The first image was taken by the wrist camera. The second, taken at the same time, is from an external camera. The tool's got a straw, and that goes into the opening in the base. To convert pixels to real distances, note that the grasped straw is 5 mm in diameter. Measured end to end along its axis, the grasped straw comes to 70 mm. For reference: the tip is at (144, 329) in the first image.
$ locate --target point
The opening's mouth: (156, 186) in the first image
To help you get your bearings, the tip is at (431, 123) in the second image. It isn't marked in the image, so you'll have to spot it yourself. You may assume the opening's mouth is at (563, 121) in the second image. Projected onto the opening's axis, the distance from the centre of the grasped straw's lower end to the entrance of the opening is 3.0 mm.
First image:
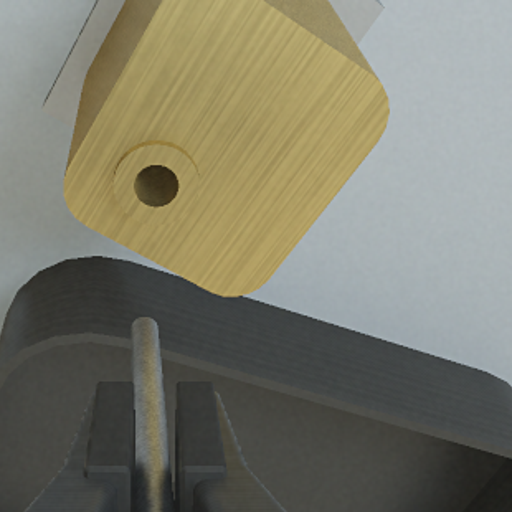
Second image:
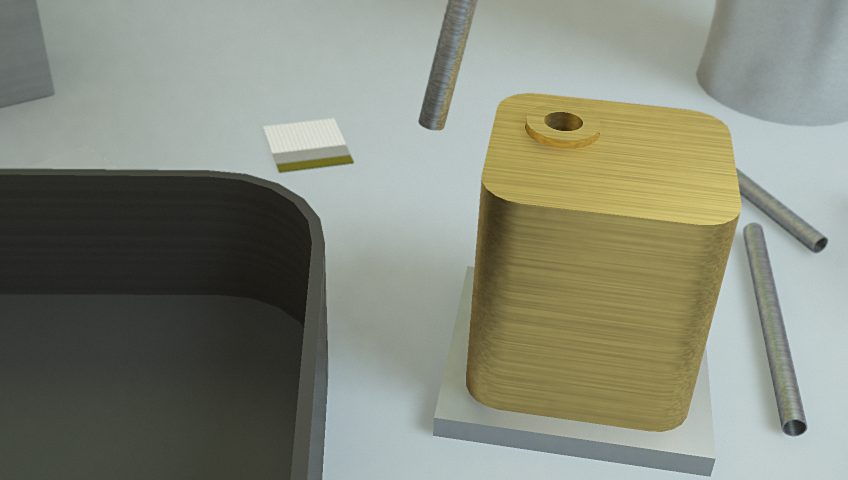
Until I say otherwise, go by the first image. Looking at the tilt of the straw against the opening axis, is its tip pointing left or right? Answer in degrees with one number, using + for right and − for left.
-2
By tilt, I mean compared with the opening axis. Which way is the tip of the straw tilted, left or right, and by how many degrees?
Left, 2 degrees
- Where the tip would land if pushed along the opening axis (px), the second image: (430, 138)
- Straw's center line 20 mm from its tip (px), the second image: (456, 23)
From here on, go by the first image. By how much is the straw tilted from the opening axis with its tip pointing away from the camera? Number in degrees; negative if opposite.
11
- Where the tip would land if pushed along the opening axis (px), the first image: (144, 320)
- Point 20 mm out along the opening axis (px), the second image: (575, 24)
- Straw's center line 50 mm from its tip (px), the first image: (152, 481)
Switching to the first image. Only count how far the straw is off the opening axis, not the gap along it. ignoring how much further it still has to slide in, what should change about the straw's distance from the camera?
make it closer
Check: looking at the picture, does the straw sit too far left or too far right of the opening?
Too far left
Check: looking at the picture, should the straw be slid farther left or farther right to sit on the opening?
Farther right
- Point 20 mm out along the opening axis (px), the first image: (156, 244)
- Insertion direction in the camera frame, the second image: [-0.03, 0.81, 0.59]
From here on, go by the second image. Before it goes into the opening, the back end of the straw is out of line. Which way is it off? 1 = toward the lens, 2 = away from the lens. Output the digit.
2
